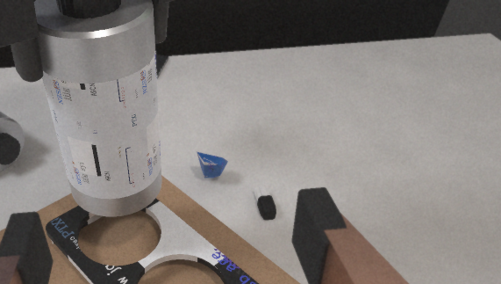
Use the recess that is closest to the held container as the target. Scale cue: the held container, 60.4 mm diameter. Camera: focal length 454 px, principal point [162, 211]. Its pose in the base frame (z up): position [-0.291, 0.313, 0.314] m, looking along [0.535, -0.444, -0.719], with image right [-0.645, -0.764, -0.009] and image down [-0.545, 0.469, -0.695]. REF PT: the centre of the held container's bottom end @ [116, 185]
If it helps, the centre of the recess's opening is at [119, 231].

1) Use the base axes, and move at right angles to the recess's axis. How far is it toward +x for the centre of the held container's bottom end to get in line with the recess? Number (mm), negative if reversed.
-1
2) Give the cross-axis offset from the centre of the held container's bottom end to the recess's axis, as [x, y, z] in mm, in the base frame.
[-0.6, 2.8, 0.0]
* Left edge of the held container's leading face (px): [74, 190]
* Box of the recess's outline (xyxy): [76, 202, 161, 265]
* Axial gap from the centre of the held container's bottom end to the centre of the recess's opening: 44 mm
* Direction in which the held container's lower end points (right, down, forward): [0.04, 0.68, 0.73]
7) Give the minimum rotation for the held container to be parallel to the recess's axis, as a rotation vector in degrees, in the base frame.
[2, 0, 0]
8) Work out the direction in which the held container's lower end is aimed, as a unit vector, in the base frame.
[0.00, -0.04, -1.00]
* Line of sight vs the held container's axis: 47 degrees
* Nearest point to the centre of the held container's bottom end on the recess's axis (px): [114, 187]
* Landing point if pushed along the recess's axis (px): [121, 229]
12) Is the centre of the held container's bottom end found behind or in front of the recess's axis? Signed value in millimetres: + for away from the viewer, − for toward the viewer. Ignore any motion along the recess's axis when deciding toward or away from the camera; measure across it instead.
2
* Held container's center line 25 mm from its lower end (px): [112, 156]
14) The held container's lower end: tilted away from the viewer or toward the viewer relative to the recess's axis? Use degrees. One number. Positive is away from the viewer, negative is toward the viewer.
1
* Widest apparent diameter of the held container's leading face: 84 px
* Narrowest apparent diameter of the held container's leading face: 58 px
